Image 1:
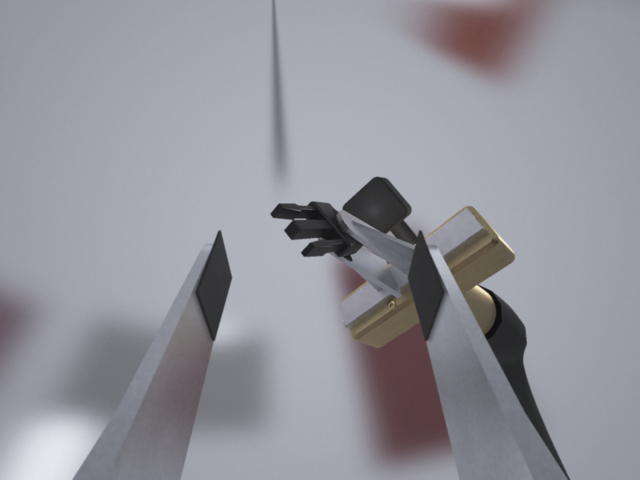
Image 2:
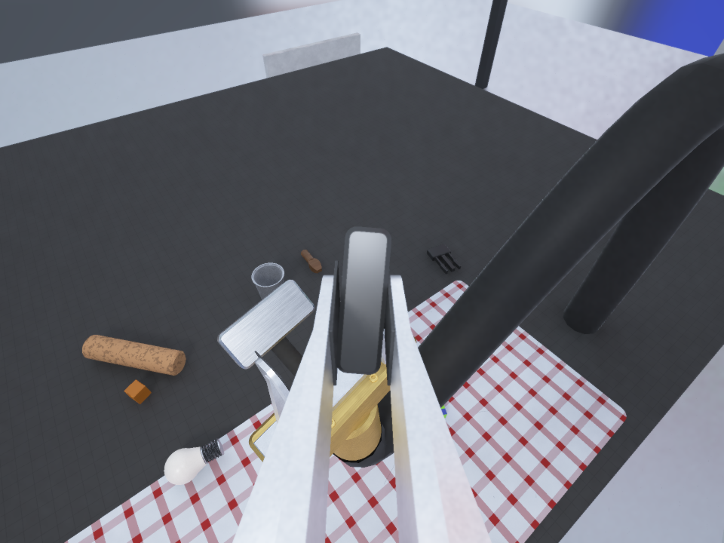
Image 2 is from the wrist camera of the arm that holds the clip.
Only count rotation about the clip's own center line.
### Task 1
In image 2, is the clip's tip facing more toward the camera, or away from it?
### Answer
Away
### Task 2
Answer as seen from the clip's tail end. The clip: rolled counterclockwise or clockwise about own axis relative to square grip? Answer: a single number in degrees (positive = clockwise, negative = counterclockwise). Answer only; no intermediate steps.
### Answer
4
